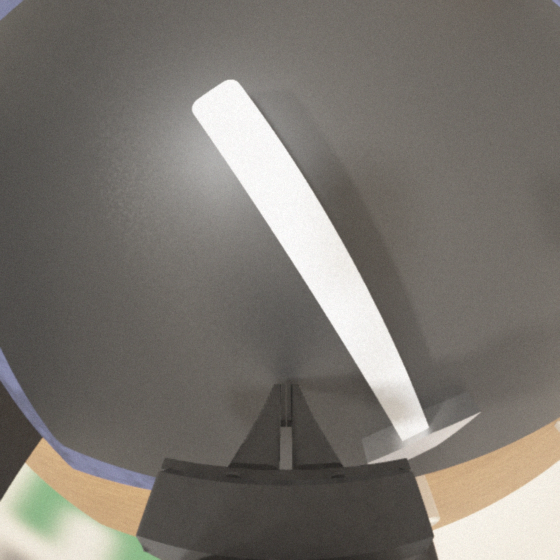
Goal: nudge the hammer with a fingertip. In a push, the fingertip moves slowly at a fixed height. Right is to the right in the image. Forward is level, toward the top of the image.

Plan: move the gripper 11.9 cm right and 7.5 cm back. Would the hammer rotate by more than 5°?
Yes

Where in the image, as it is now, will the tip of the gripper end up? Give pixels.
(439, 442)

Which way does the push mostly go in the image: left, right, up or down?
right

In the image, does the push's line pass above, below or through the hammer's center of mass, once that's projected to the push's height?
Below it
